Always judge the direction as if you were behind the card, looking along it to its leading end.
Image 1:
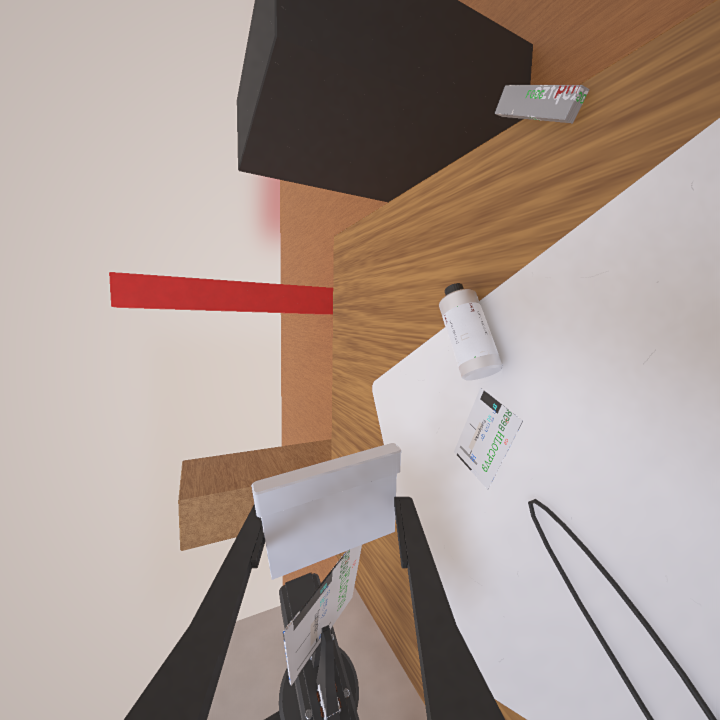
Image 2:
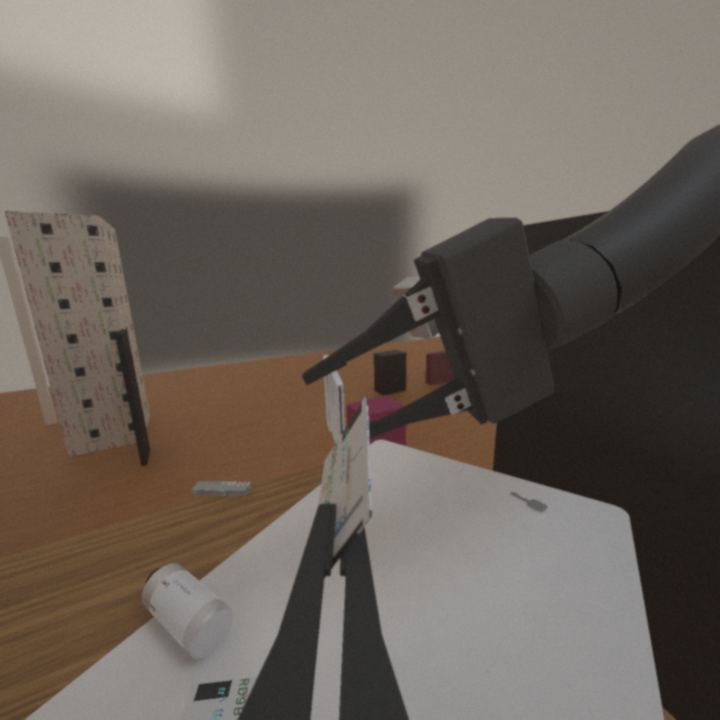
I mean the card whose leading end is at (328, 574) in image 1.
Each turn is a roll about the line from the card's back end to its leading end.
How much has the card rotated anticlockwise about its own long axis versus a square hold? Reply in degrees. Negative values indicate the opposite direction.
-30
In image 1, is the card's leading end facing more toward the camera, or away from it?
toward
